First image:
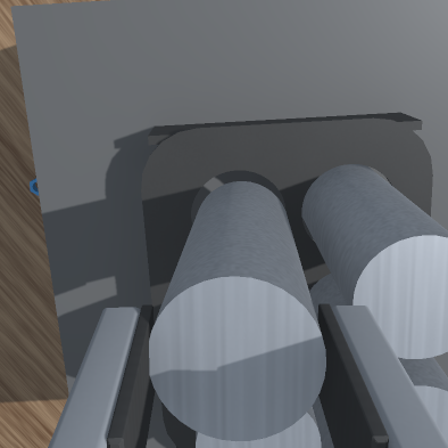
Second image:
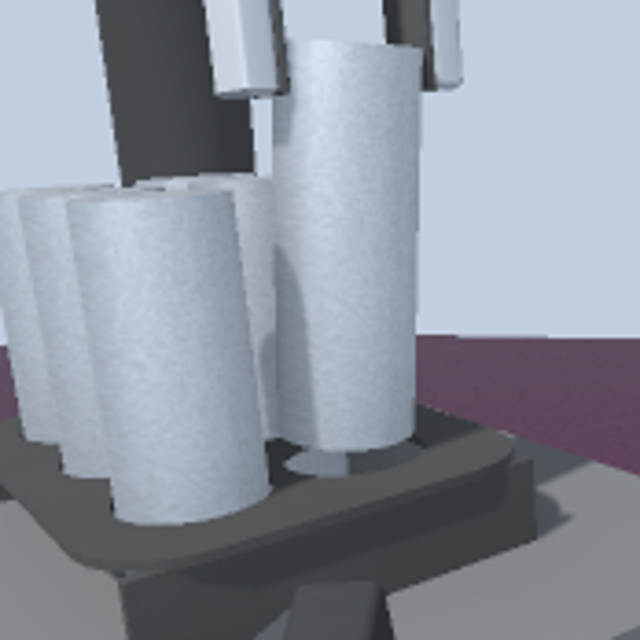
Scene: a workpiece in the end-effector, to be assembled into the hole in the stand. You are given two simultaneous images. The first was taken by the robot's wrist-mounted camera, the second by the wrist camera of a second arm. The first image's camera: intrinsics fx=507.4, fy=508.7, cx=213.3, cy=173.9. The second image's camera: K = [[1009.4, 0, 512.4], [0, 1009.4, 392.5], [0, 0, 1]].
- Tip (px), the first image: (241, 226)
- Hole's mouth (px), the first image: (238, 216)
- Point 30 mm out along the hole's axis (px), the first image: (244, 253)
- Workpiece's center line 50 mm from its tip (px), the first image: (239, 288)
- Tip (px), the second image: (346, 428)
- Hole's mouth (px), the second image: (354, 451)
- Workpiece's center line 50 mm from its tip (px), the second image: (346, 199)
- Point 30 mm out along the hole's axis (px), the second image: (341, 318)
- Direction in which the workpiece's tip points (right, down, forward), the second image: [-0.05, 0.96, 0.28]
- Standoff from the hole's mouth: 5.3 mm
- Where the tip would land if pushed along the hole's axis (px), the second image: (348, 450)
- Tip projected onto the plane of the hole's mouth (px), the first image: (240, 220)
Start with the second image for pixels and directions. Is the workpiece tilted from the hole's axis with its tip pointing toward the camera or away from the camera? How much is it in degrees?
Away, 2.5°
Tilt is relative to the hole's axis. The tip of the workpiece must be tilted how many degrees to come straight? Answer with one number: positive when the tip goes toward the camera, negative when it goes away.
+2.5°
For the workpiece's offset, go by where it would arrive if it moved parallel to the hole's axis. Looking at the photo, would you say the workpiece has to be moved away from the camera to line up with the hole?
No
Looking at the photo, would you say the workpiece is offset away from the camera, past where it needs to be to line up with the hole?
Yes
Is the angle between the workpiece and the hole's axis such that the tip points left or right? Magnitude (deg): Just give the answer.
Left, 5.5°
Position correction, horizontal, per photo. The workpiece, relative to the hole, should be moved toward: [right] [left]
Right
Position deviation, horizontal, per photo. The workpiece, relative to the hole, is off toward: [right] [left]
Left
